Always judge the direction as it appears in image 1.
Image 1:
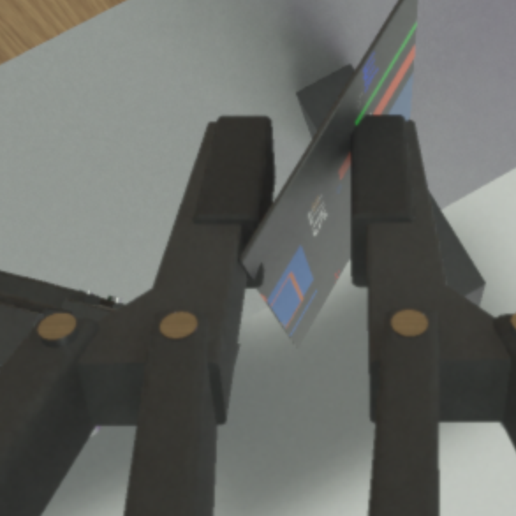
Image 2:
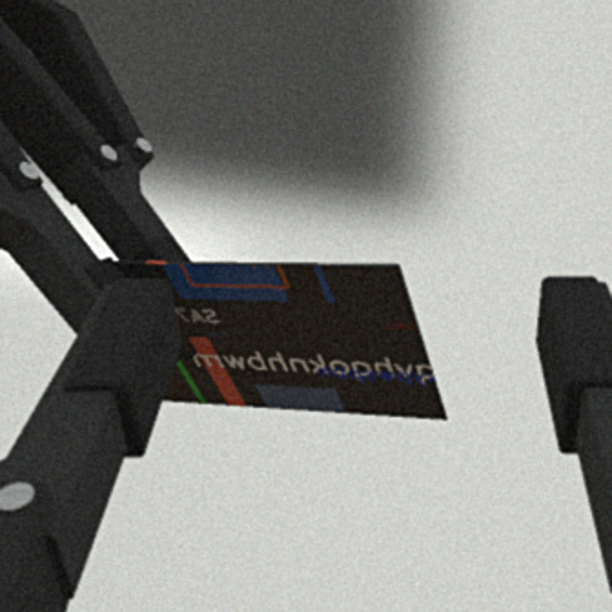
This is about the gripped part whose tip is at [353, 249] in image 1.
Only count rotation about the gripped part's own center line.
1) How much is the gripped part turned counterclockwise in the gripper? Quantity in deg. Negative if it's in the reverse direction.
-30
